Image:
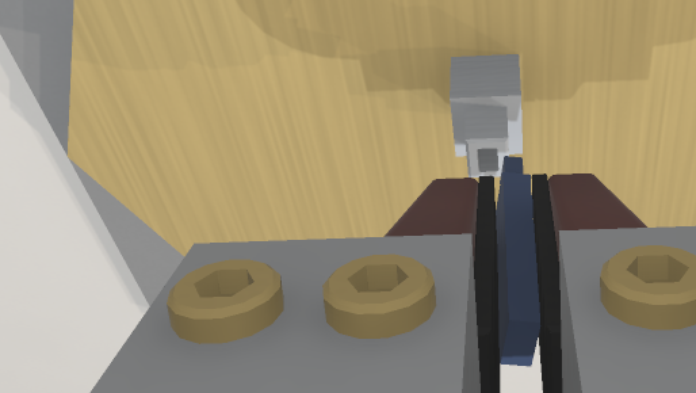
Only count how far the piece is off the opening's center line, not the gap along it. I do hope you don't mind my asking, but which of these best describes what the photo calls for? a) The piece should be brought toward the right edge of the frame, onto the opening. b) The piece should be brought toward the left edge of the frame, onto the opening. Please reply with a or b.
b

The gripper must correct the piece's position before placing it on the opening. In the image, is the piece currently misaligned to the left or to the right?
To the right

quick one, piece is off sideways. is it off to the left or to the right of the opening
to the right

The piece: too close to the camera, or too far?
Too close

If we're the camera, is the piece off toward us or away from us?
toward us

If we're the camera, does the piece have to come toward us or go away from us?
away from us

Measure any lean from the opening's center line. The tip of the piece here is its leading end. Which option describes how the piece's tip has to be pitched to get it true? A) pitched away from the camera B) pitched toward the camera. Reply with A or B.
B

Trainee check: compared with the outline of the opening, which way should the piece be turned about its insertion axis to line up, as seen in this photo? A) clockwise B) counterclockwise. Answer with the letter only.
B

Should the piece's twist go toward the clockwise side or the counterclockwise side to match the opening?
counterclockwise

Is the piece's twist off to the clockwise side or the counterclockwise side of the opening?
clockwise

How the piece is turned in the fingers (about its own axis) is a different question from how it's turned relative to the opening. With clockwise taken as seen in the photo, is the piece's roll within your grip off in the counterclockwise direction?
No
